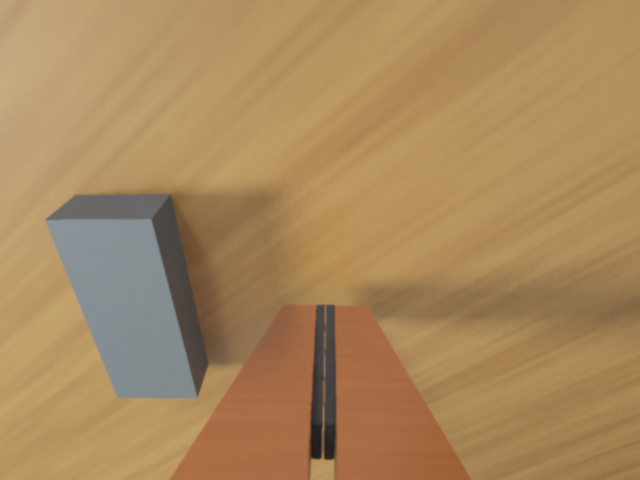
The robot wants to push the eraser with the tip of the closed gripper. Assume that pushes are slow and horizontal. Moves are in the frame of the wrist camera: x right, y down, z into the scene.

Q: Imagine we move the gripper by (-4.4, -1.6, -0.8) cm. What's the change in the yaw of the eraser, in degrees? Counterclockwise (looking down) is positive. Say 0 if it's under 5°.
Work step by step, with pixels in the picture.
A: The push goes from (325, 321) to (123, 257).
In the picture, it goes mostly left.
The center of mass is at (141, 305).
The push's line passes above the center of mass.
Pushing left, above the center of mass, turns it counterclockwise.
Answer: 36

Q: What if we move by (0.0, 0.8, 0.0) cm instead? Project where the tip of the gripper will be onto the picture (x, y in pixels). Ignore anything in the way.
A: (325, 354)

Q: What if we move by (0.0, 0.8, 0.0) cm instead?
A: (325, 355)
